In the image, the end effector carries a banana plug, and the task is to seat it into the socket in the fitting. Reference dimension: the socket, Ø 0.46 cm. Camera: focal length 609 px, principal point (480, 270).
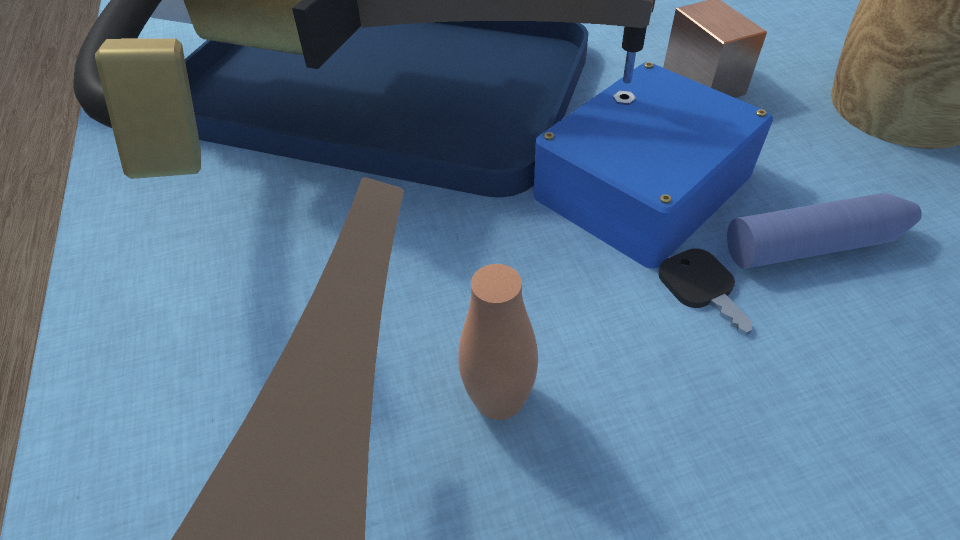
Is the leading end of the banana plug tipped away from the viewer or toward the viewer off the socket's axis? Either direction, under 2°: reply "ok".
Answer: Away
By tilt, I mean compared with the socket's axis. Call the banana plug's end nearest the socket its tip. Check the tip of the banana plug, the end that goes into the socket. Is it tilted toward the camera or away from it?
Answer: Away from it
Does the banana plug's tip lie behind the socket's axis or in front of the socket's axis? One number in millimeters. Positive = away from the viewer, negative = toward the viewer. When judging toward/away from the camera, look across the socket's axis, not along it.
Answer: 0.0
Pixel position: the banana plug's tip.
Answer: (627, 81)
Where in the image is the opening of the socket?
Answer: (624, 96)
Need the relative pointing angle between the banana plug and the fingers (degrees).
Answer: 89.5°
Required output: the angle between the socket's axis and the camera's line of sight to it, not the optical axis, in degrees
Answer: 56.7°
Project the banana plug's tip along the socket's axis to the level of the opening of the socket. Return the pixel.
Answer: (624, 96)
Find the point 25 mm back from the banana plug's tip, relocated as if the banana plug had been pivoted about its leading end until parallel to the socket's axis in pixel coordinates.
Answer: (635, 29)
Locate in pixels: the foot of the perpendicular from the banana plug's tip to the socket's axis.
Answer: (627, 81)
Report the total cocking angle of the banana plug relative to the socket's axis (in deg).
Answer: 3.3°
